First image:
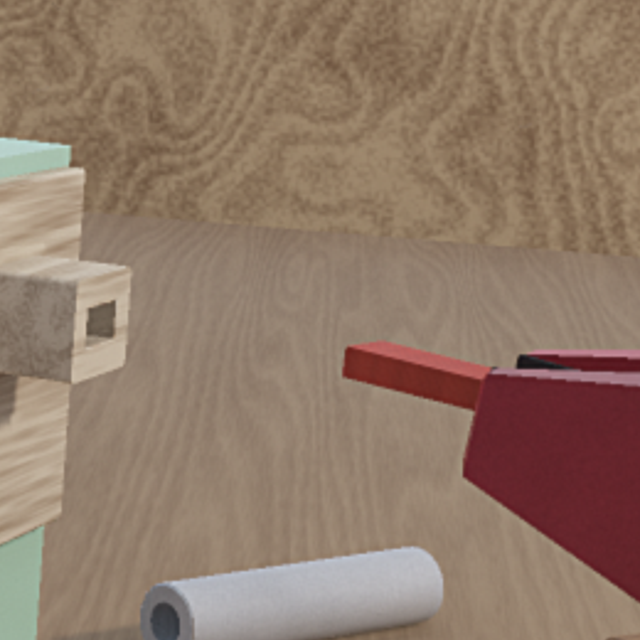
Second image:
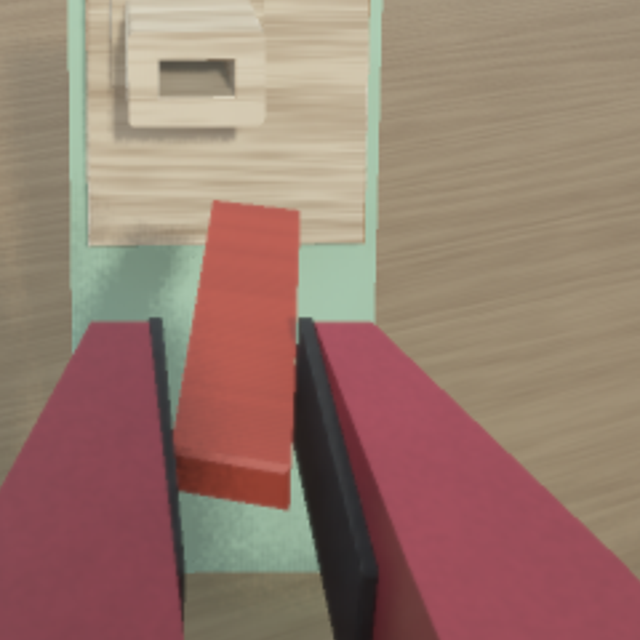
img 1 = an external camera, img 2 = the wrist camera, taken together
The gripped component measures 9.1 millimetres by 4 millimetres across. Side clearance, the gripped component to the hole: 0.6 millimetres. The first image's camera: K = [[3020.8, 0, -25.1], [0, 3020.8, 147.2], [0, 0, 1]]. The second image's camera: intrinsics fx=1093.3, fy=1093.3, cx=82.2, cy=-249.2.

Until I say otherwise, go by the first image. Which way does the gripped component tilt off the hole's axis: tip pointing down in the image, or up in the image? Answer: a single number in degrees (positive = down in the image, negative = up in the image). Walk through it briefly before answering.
Tip at (359, 358)
10 mm back along its center line: (428, 375)
If it were straight, that would be at (435, 368)
The difference has a component of 7.7 px down in the image
At about 7.91 px/mm, that's 7.7 / 7.91 = 1.0 mm
Its tail end leans asin(1.0 / 10) = 6° that way, so its tip points up in the image
Final answer: -6
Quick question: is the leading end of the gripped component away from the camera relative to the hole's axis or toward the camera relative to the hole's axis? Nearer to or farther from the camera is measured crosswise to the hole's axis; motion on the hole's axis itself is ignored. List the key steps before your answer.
The first image: tip at (359, 358), hole at (101, 324)
The second image: tip at (256, 220), hole at (196, 79)
Let g be the gap along the axis, d the offset away from the first image's camera, and s the offset downward in the first image
s ≈ -0.3 mm
In the first image it looks 33.3 mm out along the axis: 0.93 g + 0.37 d = 33.3
In the second image it looks 2.6 mm across the axis (right is positive): 0.92 d - 0.39 s = 2.6
Solving: g = 34.7 mm, d = 2.7 mm
Final answer: away
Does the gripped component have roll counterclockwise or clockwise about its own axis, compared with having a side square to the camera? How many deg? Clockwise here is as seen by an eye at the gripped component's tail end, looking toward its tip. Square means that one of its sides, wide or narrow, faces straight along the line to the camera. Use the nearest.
counterclockwise, 12°
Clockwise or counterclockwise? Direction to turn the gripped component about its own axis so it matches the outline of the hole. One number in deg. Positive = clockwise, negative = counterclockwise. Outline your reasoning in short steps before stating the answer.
Across its tip, its midline runs from (357, 370) to (361, 345)
Matched to the hole, that would run from (358, 370) to (361, 345)
So it's rolled about 1° clockwise
Final answer: -1
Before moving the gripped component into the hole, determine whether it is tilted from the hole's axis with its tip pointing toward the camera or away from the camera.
away
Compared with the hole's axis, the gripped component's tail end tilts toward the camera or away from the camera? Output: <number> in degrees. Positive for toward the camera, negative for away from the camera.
11
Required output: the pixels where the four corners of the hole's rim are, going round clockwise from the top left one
(88, 309), (117, 300), (115, 338), (85, 348)
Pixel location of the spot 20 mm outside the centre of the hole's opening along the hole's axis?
(244, 344)
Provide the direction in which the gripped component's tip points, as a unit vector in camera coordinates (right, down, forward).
[-0.79, -0.18, 0.59]
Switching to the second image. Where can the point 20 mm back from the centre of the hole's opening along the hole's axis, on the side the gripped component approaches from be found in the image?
(214, 150)
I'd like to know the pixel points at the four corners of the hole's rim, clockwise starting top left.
(159, 61), (234, 60), (234, 97), (159, 97)
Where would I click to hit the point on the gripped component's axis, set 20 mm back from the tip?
(242, 355)
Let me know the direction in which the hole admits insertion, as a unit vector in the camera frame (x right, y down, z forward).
[0.00, -0.12, 0.99]
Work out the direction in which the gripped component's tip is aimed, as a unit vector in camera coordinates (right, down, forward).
[0.21, -0.18, 0.96]
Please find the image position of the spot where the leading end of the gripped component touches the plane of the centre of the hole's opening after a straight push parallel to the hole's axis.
(216, 80)
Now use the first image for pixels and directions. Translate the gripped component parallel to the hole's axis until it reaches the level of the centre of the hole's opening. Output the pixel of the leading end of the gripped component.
(109, 323)
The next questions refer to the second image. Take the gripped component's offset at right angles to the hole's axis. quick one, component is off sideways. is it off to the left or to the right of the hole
to the right
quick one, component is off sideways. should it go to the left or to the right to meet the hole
to the left
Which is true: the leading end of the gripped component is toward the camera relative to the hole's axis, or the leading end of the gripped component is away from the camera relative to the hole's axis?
away
